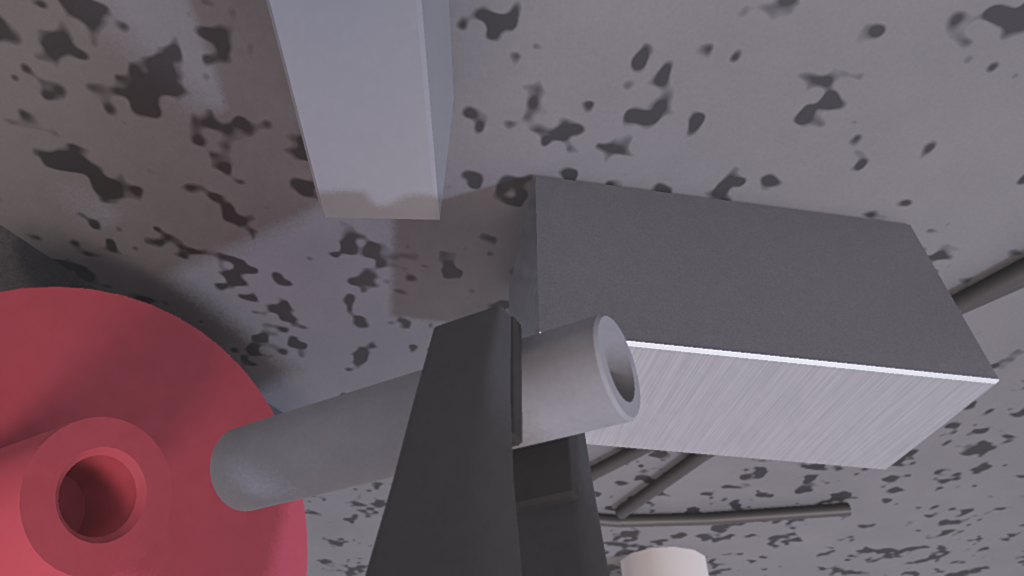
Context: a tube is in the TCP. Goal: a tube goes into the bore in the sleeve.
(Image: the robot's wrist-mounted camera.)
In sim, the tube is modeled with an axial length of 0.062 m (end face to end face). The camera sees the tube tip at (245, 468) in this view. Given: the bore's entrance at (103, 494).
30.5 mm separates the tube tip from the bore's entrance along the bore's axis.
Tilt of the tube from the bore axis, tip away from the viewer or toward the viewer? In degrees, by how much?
away, 3 deg

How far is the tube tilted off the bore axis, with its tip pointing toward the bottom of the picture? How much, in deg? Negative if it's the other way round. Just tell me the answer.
0

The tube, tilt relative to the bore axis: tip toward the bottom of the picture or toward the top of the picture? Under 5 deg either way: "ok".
ok

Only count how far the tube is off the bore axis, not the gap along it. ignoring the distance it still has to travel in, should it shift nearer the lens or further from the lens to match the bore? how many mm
nearer the lens, 1 mm

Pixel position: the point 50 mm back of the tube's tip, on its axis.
(526, 391)

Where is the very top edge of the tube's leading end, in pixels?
(237, 427)

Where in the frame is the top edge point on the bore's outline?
(96, 454)

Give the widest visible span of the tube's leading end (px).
84 px

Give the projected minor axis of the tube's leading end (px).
68 px

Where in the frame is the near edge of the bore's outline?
(63, 505)

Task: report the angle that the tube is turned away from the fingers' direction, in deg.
87 deg

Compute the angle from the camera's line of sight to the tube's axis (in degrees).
41 deg

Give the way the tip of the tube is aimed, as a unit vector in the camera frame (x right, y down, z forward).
[-0.86, 0.30, 0.41]

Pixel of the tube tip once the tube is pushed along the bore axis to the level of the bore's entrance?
(114, 505)

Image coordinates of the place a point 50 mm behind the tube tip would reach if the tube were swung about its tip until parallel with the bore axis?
(535, 386)
